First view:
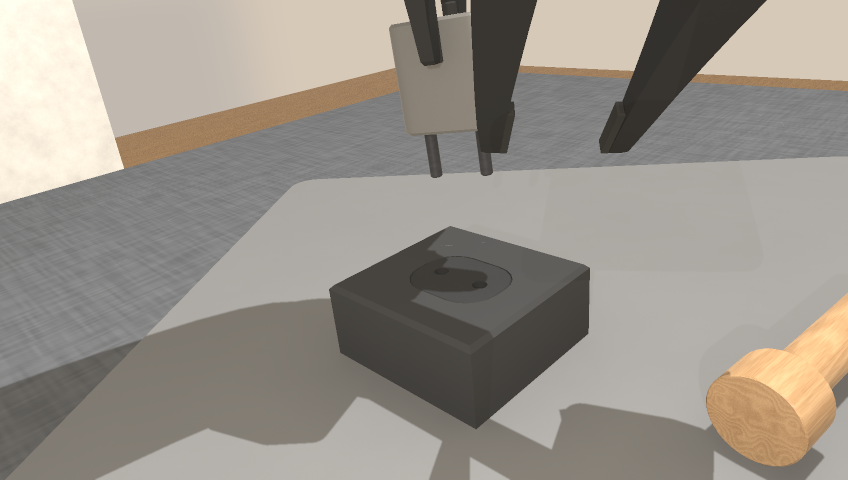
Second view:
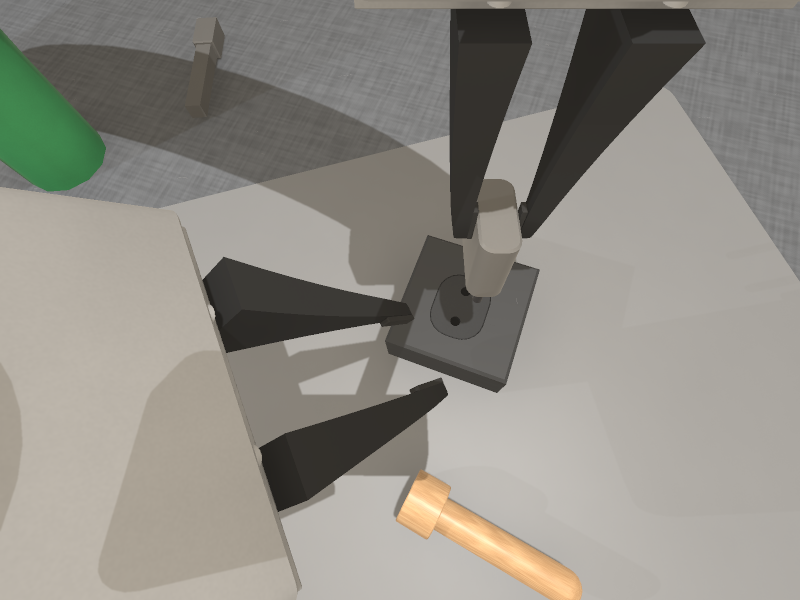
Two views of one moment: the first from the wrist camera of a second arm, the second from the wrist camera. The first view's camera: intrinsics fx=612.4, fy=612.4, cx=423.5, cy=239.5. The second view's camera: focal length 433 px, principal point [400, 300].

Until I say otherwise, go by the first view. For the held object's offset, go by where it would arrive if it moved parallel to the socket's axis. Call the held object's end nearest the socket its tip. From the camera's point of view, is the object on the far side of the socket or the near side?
The far side

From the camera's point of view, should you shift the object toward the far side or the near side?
The near side

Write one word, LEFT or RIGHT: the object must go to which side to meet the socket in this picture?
LEFT

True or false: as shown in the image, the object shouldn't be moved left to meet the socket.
False

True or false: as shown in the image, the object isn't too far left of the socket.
True

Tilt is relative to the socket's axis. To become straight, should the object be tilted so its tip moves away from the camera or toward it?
It should be tilted so its tip moves away from the camera.

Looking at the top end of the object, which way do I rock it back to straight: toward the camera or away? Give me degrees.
Toward the camera, 4°

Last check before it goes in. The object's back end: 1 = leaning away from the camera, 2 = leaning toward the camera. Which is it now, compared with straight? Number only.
1

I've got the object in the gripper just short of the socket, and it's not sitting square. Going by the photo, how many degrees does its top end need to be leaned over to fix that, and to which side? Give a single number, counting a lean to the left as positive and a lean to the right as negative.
-4°
